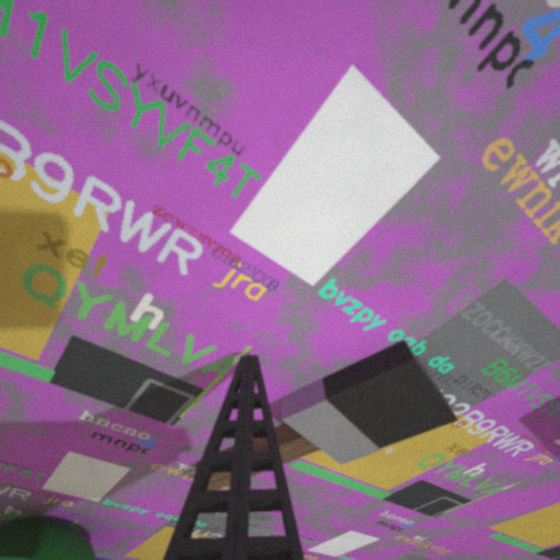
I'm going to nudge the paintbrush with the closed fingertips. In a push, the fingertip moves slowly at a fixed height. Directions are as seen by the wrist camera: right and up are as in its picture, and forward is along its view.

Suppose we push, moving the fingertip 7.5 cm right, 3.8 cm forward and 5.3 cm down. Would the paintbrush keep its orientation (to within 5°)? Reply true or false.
false

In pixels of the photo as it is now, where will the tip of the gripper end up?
[383, 433]

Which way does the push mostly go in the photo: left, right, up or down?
right

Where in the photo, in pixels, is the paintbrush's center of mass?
[326, 426]

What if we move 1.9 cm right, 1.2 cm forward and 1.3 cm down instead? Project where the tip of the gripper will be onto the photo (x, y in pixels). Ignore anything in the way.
[290, 378]

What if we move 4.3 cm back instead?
[236, 394]
